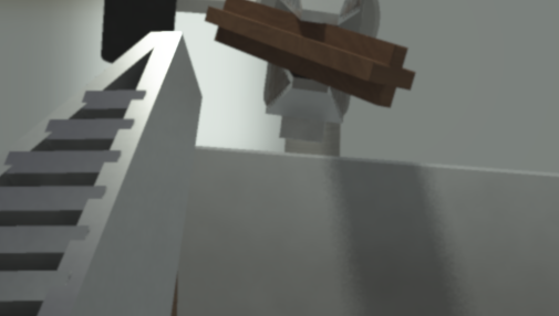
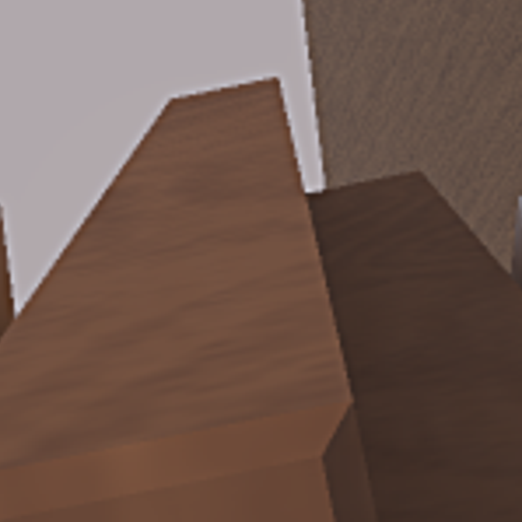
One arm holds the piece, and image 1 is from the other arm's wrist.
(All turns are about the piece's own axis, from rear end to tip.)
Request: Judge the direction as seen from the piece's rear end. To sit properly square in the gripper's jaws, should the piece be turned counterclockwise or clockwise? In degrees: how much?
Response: 11° clockwise
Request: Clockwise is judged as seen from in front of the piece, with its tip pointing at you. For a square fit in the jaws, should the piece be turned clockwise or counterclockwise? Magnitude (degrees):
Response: 11° counterclockwise
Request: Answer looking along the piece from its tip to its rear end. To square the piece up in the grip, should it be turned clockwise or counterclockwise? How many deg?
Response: 11° counterclockwise
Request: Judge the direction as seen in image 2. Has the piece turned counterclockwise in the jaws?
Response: Yes
